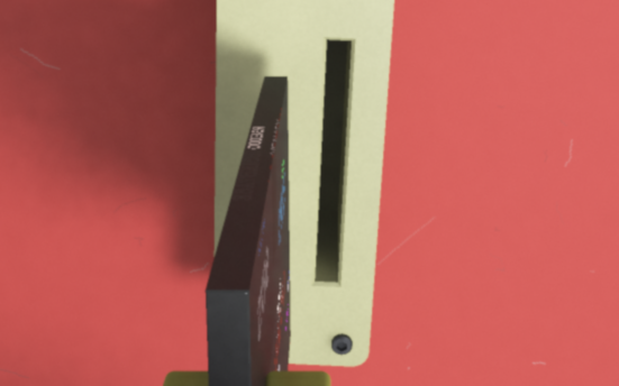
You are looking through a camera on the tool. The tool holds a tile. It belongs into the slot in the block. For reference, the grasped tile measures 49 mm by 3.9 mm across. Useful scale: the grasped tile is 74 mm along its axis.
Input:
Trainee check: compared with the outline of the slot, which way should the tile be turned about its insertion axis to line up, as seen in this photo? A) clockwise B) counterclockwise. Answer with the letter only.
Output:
A
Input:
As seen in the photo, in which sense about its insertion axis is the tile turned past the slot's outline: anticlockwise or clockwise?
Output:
anticlockwise
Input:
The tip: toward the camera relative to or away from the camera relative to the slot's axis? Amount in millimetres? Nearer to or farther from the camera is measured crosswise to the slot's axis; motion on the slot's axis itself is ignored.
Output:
away, 3.9 mm
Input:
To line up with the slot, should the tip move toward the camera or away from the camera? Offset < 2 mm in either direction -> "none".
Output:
toward
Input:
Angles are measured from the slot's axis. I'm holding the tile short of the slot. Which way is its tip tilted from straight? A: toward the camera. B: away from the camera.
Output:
B
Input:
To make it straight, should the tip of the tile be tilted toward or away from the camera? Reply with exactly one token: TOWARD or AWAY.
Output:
TOWARD
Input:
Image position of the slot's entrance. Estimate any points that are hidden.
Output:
[332, 167]
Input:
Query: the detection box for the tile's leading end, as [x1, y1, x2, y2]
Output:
[264, 75, 290, 335]
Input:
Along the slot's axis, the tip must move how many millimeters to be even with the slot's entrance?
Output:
10.7 mm
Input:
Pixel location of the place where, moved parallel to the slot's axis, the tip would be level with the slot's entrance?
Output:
[281, 182]
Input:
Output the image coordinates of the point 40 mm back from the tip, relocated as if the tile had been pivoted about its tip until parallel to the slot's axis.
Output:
[258, 352]
